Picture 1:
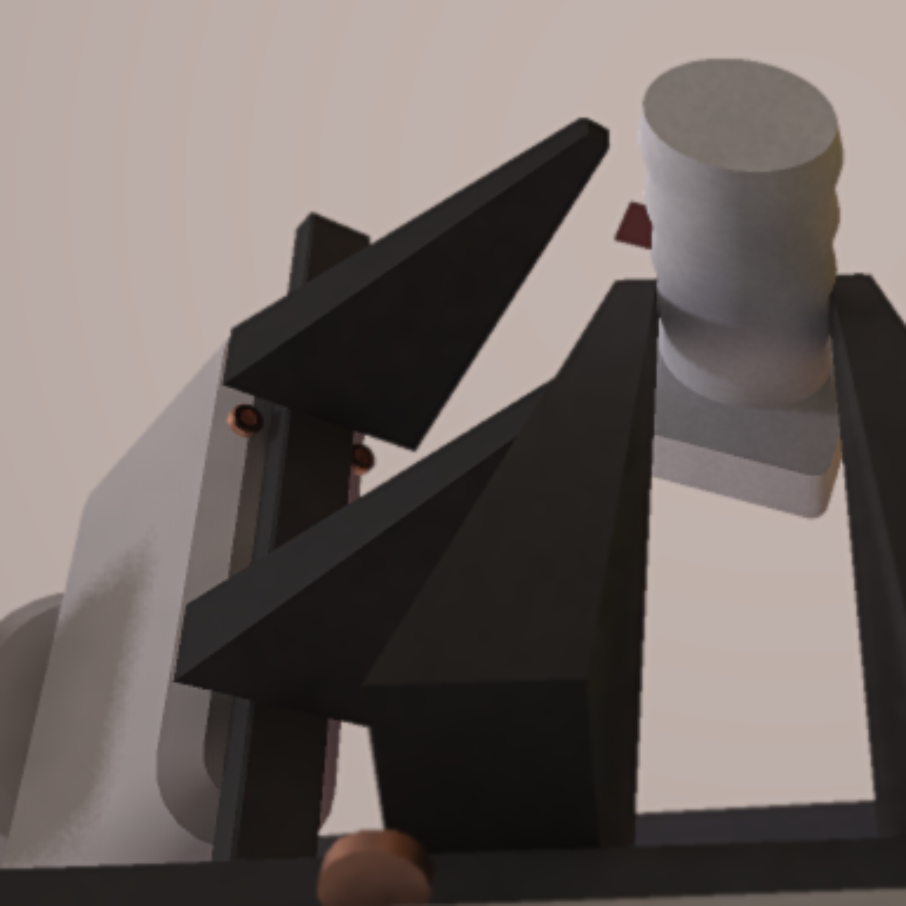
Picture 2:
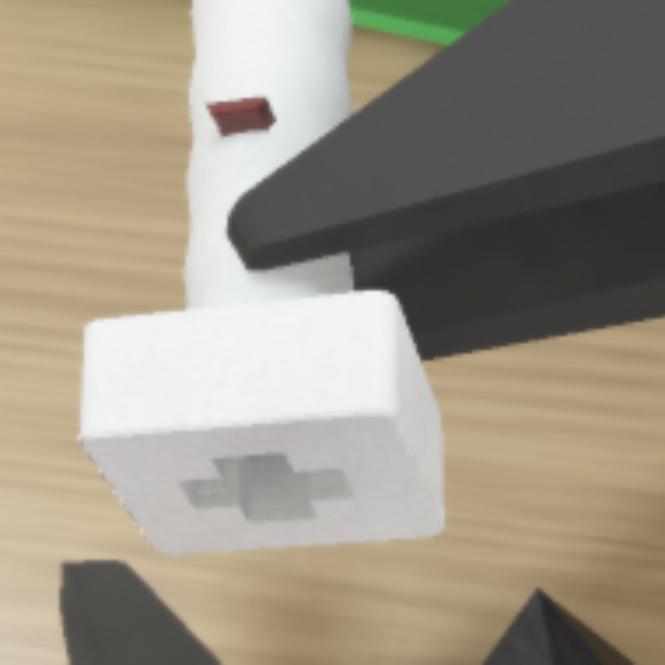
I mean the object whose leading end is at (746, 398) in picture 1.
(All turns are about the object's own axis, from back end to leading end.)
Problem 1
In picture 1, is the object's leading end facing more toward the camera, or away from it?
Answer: Away
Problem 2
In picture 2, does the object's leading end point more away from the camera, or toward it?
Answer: Toward
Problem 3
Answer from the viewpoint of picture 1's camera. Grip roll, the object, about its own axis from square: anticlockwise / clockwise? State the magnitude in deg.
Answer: Clockwise, 18 degrees
